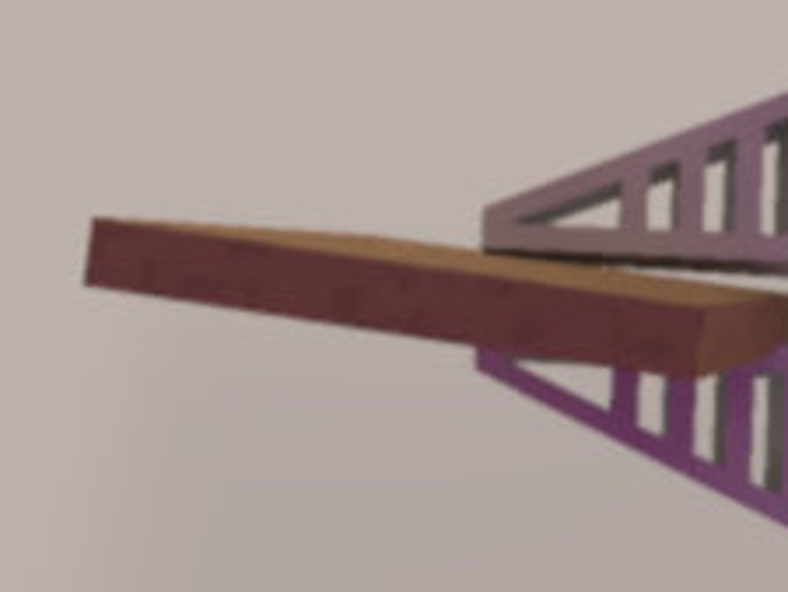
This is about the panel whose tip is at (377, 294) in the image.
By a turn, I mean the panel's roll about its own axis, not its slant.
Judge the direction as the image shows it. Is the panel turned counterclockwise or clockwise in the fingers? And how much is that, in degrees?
6° clockwise
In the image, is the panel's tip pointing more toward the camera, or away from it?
toward
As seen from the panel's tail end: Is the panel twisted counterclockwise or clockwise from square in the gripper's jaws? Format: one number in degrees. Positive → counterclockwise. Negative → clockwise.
6
